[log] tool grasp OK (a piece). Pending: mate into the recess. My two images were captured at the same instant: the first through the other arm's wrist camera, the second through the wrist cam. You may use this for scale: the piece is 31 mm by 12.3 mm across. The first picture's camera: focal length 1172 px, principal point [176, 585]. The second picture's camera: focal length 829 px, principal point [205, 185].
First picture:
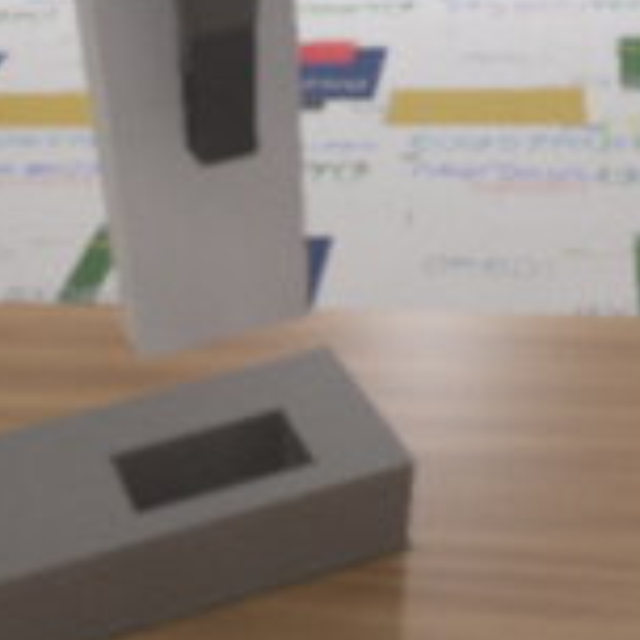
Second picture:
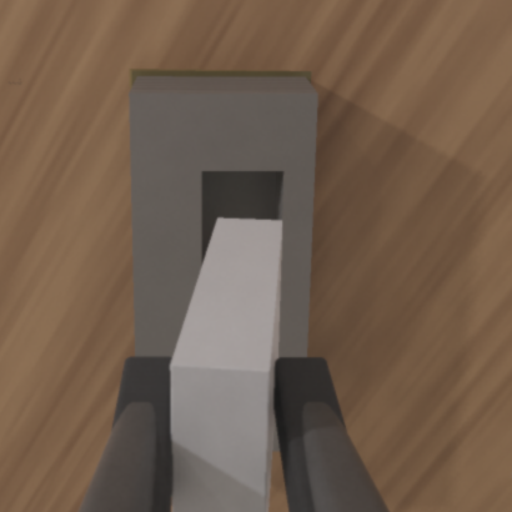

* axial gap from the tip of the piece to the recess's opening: 31 mm
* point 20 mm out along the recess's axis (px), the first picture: [206, 377]
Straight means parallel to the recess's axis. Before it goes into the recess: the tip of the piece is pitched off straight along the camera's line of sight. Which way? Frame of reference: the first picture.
Toward the lens
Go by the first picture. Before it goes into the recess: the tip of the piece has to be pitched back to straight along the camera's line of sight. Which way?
Away from the lens
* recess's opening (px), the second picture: [241, 248]
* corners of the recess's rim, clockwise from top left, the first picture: [108, 455], [280, 408], [317, 462], [136, 514]
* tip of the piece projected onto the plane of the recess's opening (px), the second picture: [241, 239]
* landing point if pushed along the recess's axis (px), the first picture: [222, 456]
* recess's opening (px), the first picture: [211, 459]
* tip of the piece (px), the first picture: [215, 323]
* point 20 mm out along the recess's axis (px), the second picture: [245, 282]
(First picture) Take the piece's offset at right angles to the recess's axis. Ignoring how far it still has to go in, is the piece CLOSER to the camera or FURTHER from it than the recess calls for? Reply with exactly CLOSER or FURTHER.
FURTHER
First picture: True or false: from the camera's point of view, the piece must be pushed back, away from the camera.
False
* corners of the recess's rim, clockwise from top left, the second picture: [201, 171], [283, 171], [279, 321], [201, 321]
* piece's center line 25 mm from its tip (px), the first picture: [202, 187]
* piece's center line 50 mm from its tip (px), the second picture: [224, 440]
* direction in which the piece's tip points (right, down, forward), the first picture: [0.11, 0.75, 0.65]
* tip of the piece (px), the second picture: [248, 294]
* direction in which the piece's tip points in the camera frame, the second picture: [0.12, -0.28, 0.95]
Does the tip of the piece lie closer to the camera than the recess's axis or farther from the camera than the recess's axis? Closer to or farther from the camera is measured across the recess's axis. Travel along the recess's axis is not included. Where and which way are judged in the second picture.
closer
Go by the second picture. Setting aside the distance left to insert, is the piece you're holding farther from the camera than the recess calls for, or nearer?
Nearer
